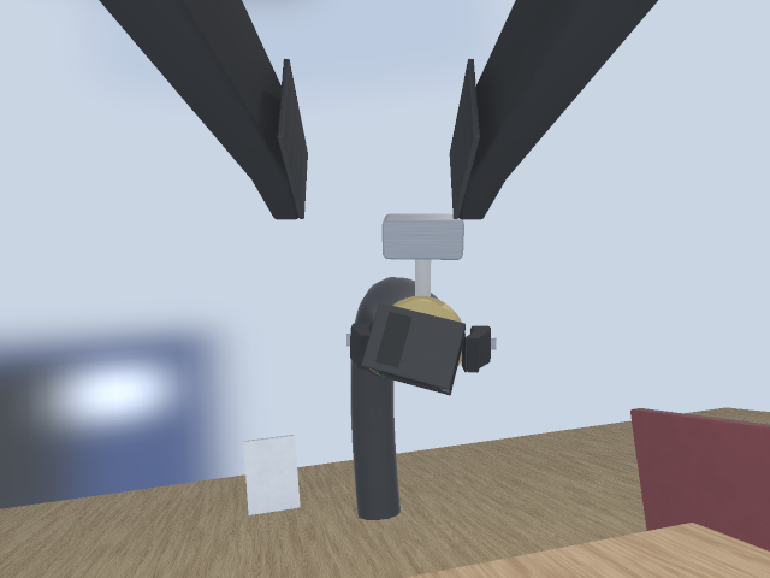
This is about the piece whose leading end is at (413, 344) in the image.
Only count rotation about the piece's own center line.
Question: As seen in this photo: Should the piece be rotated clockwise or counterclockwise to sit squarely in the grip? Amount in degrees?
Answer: counterclockwise, 13.5°
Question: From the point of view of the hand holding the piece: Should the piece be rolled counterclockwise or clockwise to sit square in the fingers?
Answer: clockwise
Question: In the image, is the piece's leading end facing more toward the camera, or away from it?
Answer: toward
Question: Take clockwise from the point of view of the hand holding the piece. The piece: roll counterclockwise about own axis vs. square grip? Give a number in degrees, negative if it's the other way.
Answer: 13.5
